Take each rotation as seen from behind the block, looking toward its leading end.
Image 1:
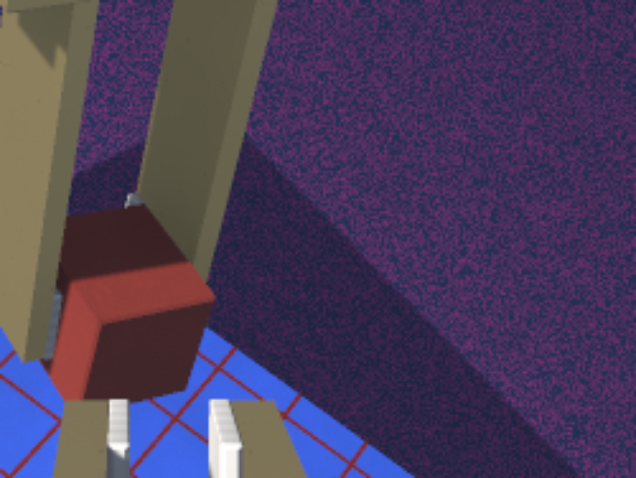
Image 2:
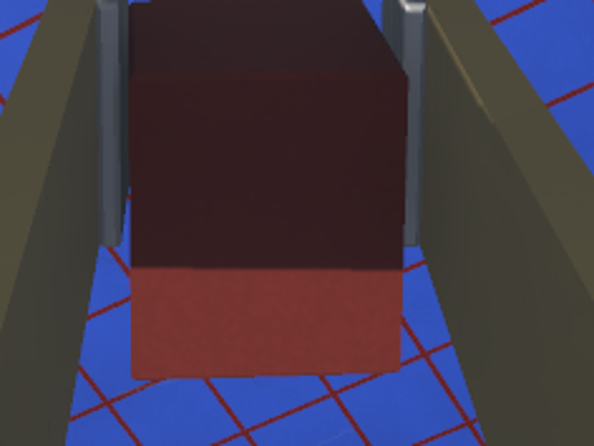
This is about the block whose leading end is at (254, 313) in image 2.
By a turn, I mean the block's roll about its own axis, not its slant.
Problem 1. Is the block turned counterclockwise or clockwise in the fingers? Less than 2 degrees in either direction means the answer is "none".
Counterclockwise
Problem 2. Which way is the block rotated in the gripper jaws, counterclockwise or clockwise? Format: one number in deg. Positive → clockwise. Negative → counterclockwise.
-3
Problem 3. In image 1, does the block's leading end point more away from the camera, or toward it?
Toward
